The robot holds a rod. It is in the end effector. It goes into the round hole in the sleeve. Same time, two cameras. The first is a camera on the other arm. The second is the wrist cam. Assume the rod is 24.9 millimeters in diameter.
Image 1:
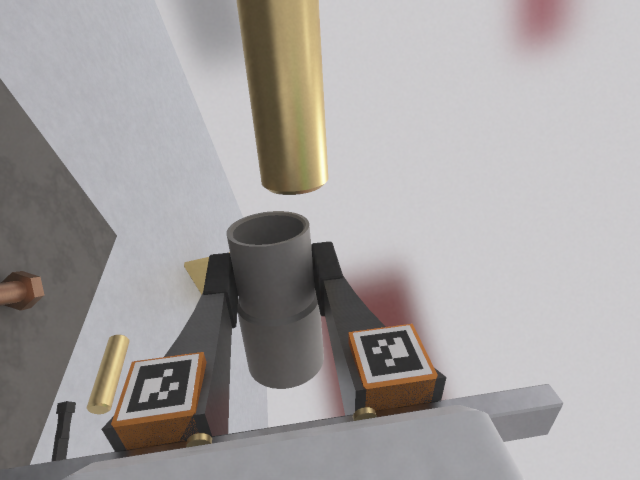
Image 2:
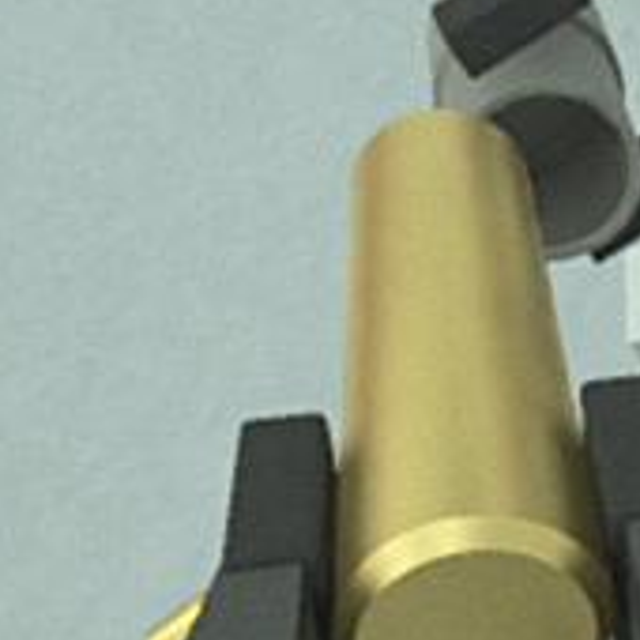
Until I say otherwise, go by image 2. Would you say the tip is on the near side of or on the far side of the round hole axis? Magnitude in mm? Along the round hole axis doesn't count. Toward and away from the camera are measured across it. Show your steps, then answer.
Image 2: tip at (440, 186), round hole at (547, 176)
Image 1: tip at (295, 185), round hole at (268, 227)
Let g be the gap along the axis, d the offset away from image 2's camera, and s the offset to the right in image 2
s ≈ -15.5 mm
In image 2 it looks -1.9 mm out along the axis: 0.43 g + 0.9 d + 0.07 s = -1.9
In image 1 it looks 14.2 mm out along the axis: 0.91 g + 0.18 d - 0.37 s = 14.2
Solving: g = 10.5 mm, d = -5.9 mm
Answer: 5.9 mm to the near side

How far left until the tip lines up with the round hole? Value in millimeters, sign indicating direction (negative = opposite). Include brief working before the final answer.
Tip at (440, 186), round hole at (547, 176)
Gap along the axis ≈ 10.5 mm
Pushed straight in, it lands at (438, 155)
Its miss has a component of 105.0 px left
Scale that way ≈ 6.76 px/mm
Offset = 105.0 / 6.76 = 15.5 mm
Answer: -15.5

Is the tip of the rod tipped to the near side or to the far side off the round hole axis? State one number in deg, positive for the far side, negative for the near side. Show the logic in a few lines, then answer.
Tip at (440, 186)
50 mm back along its center line: (456, 379)
If it were straight, that would be at (456, 379)
The difference has a component of 0.0 px to the far side
At about 7.5 px/mm, that's 0.0 / 7.5 = 0.0 mm
Its tail end leans asin(0.0 / 50) = 0° that way
Answer: 0
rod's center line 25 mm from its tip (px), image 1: (288, 115)
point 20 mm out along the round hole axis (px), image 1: (260, 172)
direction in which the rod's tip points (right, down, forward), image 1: [0.07, 0.89, 0.44]
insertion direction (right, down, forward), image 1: [0.07, 0.89, 0.44]
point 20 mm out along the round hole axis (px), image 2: (561, 238)
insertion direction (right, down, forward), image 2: [-0.17, -0.54, 0.83]
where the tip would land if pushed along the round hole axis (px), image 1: (298, 211)
